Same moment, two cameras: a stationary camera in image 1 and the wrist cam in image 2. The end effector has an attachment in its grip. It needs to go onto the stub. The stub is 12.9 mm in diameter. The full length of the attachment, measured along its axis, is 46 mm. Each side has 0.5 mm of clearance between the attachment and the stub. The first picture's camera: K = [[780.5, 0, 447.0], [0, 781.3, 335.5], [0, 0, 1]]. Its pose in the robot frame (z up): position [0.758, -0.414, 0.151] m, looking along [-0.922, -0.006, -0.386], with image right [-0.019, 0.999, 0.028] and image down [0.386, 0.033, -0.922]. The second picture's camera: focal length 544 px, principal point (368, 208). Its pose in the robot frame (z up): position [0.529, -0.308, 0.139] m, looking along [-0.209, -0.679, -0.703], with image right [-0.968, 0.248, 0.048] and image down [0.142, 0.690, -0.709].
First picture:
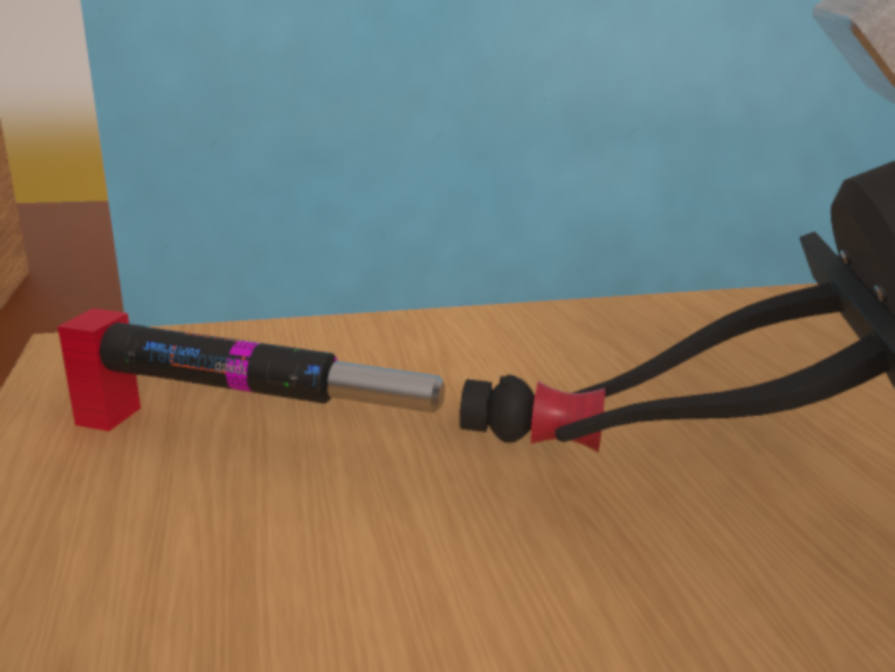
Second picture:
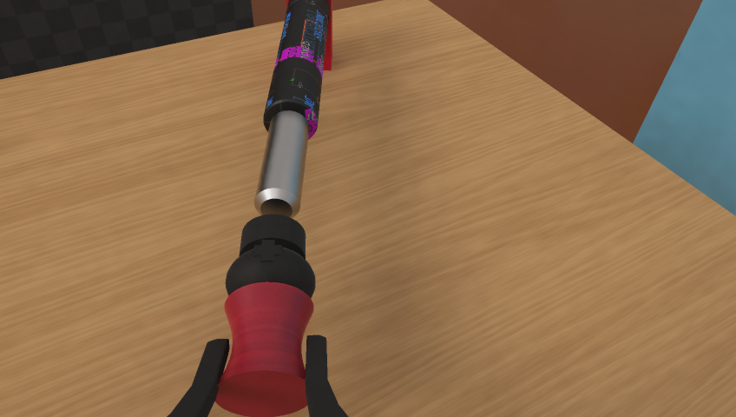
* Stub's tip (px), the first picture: (441, 395)
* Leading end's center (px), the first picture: (463, 403)
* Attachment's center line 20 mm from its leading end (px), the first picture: (522, 411)
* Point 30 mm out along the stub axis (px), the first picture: (529, 408)
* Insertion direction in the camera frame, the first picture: [-0.96, -0.13, 0.23]
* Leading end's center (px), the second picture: (274, 235)
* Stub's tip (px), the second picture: (276, 210)
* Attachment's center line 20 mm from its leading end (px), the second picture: (270, 295)
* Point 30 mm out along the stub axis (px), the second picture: (262, 298)
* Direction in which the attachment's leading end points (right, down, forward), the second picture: [-0.08, -0.71, 0.70]
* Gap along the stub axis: 7.7 mm
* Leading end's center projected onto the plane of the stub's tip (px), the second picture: (277, 215)
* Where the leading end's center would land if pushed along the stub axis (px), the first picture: (441, 400)
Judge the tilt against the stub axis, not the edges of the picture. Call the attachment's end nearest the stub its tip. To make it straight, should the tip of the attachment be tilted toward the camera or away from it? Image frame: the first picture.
The tip should be tilted 4° away from the camera.
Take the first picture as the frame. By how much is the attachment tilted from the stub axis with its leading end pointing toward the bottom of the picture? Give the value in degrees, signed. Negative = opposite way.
2
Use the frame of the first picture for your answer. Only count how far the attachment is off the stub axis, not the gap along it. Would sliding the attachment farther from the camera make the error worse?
Yes
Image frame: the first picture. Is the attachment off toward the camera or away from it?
away
